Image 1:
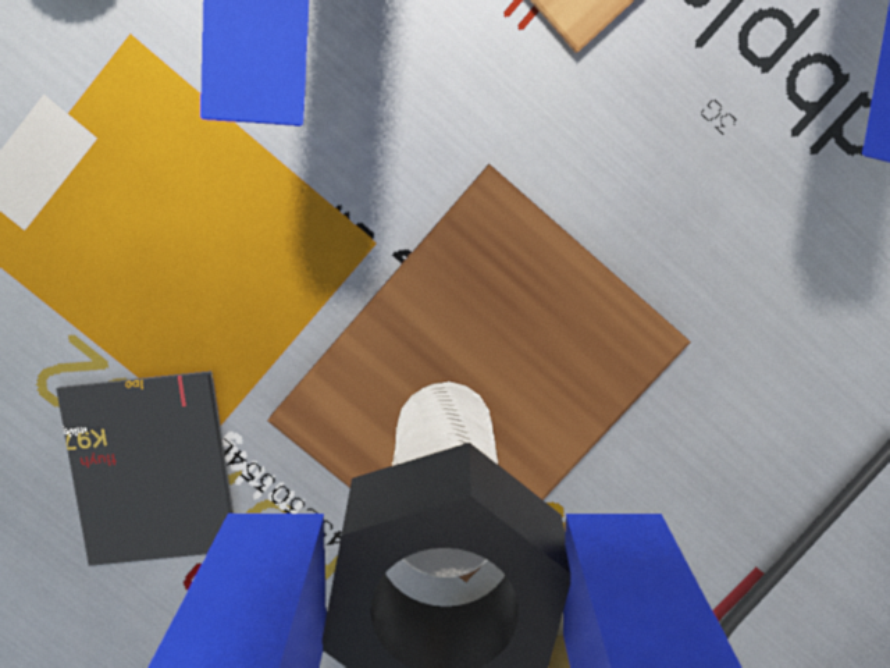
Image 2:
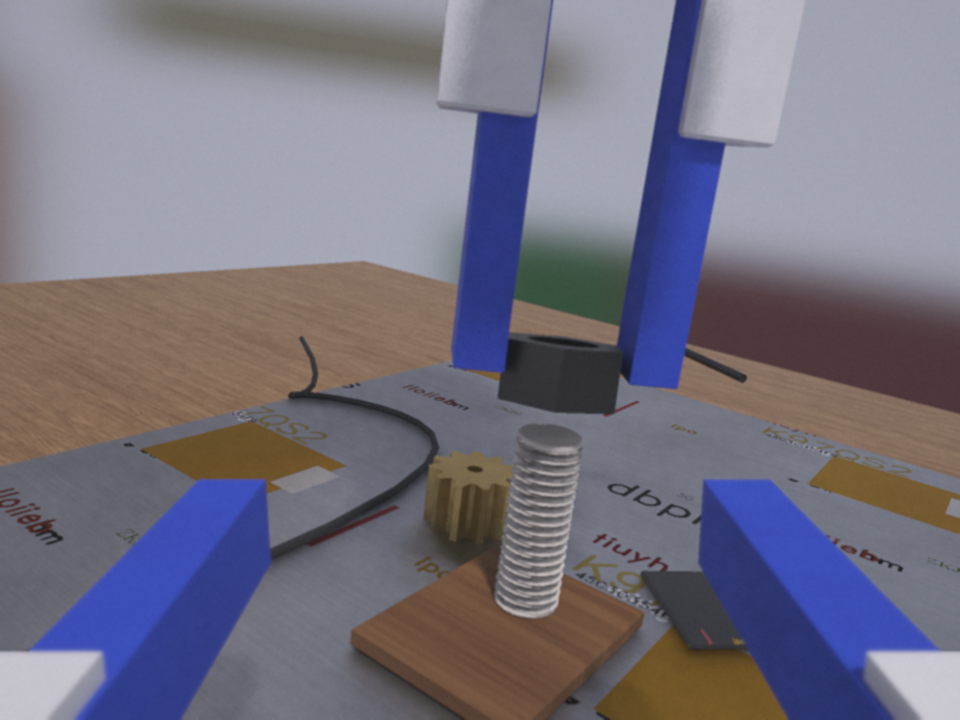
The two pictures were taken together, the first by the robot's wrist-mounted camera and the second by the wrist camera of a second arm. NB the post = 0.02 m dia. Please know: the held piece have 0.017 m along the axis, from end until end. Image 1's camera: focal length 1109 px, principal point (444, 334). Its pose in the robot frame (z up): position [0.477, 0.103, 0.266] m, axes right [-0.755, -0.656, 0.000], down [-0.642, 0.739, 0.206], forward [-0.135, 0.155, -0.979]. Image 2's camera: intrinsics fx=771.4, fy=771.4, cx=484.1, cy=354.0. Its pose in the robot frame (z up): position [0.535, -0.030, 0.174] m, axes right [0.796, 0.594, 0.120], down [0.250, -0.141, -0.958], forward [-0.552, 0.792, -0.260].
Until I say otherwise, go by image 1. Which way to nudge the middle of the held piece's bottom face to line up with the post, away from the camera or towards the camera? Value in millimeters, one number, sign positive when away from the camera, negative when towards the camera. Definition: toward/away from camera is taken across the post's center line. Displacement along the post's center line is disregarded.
0

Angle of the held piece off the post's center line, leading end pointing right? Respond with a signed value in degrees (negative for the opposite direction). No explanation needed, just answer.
0

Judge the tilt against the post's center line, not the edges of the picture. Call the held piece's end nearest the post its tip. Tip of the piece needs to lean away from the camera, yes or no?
Yes

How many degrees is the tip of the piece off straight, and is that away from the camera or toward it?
8°, toward the camera
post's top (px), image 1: (445, 523)
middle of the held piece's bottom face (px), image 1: (445, 548)
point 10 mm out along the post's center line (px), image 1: (445, 548)
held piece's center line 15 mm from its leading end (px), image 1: (444, 604)
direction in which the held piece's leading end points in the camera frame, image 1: [0.01, -0.34, 0.94]
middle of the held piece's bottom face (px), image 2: (555, 401)
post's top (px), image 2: (550, 434)
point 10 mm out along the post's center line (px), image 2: (555, 401)
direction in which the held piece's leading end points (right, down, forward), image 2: [-0.12, 0.99, 0.12]
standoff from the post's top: 10 mm
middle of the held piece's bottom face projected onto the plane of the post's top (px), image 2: (550, 434)
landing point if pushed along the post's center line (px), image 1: (445, 523)
